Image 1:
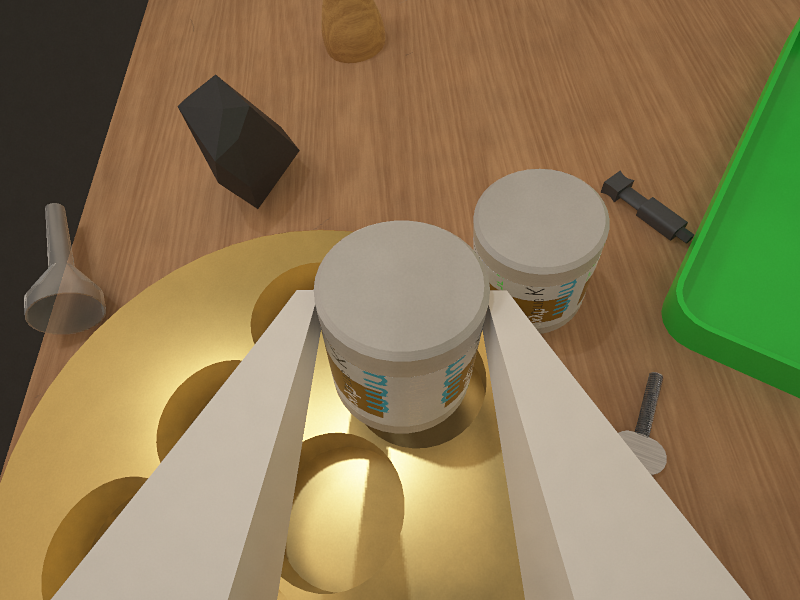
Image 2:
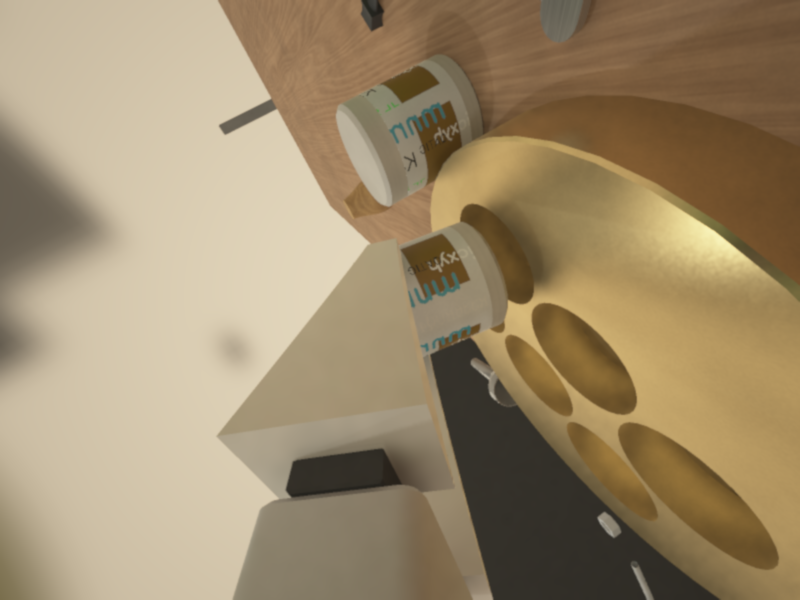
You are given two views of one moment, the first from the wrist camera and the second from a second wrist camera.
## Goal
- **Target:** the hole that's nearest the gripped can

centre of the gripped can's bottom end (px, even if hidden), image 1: (401, 369)
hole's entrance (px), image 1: (417, 379)
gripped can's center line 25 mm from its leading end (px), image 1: (401, 337)
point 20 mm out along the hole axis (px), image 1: (412, 361)
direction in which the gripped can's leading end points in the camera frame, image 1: [0.00, 0.58, 0.81]
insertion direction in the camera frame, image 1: [0.12, 0.48, 0.87]
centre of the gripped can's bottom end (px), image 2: (480, 272)
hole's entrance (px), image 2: (493, 255)
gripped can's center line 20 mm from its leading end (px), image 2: (443, 287)
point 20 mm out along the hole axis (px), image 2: (459, 276)
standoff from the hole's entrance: 8.6 mm
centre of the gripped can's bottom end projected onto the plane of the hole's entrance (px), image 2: (494, 264)
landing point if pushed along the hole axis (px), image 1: (404, 377)
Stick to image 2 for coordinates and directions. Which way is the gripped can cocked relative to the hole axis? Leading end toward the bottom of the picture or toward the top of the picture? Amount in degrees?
9° down
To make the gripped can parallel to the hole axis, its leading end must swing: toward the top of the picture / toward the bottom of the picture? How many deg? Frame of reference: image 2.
9° up
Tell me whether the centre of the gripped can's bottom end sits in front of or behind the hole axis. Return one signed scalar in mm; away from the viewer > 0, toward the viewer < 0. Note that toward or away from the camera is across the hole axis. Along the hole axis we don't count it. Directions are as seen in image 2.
+4.6
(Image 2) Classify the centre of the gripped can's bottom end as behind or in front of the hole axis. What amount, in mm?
4.6 mm behind
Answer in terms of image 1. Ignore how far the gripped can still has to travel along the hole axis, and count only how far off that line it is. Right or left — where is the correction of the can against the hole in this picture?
Right
